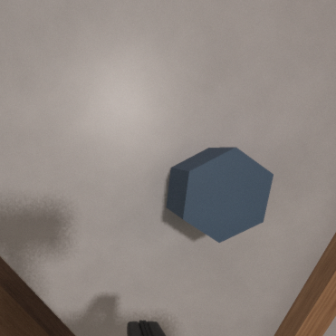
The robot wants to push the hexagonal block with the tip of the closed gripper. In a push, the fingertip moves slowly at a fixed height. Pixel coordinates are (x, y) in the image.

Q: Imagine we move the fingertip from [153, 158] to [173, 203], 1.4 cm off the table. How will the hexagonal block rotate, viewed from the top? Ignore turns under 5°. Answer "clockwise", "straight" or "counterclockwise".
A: counterclockwise
